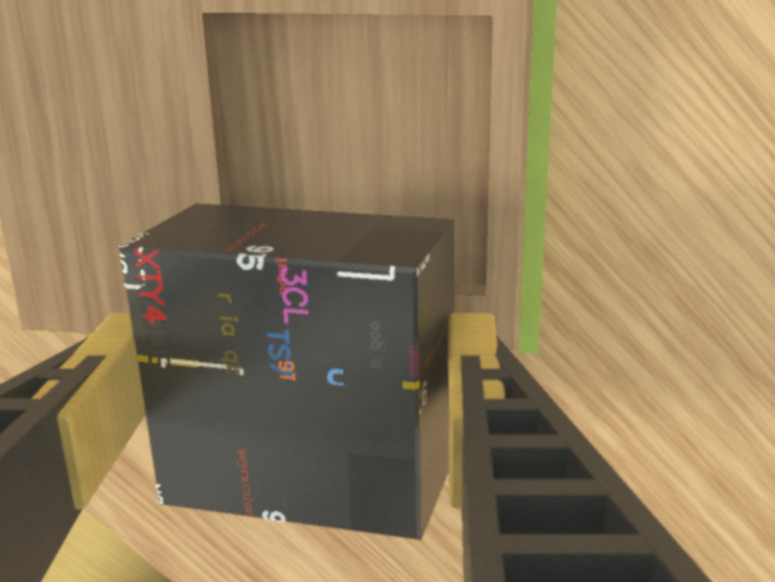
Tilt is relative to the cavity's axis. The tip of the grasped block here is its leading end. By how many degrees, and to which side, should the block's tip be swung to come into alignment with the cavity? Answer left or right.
7 degrees, left
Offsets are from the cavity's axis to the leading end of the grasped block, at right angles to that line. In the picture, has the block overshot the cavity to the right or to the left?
It has overshot to the left.
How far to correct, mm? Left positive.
-3.0 mm
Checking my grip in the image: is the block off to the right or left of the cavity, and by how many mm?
Left, 3.0 mm
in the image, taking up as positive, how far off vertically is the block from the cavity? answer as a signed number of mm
-32.2 mm
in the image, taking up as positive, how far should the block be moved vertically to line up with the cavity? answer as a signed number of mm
+32.2 mm
